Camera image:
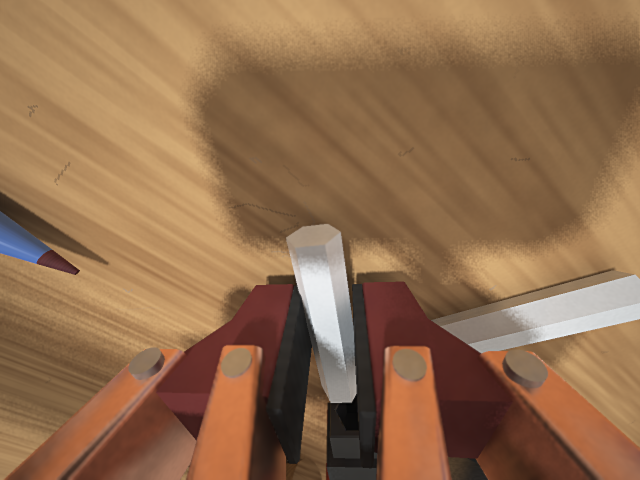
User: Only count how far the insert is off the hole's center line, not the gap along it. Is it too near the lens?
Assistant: No
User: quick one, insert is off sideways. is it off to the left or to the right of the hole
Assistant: to the left
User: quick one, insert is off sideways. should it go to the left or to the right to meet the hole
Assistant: to the right
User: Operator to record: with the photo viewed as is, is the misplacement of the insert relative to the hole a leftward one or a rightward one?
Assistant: Leftward
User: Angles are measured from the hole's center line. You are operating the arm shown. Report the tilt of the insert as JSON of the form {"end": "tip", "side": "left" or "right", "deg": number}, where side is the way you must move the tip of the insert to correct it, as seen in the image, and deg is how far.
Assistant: {"end": "tip", "side": "left", "deg": 3}
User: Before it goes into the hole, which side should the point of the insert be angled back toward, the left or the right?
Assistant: It should be angled back toward the left.
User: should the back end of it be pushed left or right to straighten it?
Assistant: right
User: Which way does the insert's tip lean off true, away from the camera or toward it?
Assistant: Toward
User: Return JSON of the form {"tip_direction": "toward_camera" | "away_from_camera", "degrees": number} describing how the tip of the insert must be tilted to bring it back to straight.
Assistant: {"tip_direction": "away_from_camera", "degrees": 4}
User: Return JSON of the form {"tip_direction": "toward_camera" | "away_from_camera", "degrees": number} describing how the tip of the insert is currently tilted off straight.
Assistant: {"tip_direction": "toward_camera", "degrees": 4}
